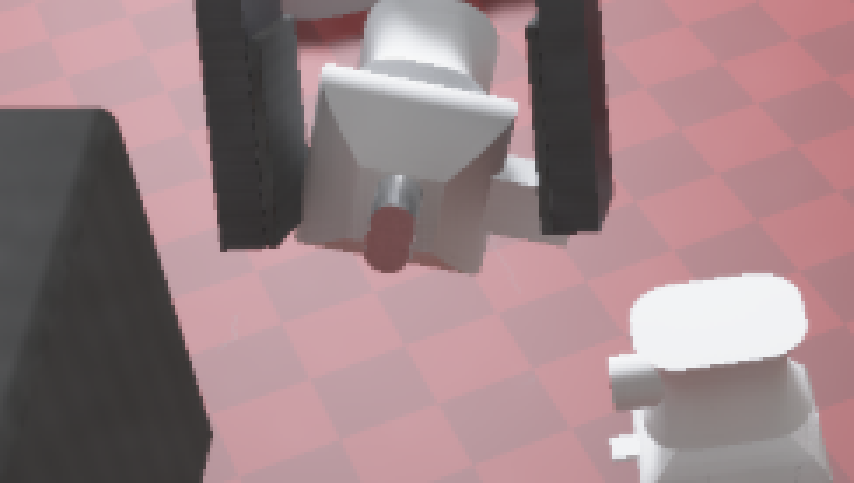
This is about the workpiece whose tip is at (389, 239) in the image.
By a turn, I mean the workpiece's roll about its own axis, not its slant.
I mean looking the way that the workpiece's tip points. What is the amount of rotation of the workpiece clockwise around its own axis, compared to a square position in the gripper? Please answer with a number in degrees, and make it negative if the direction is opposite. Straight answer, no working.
-17
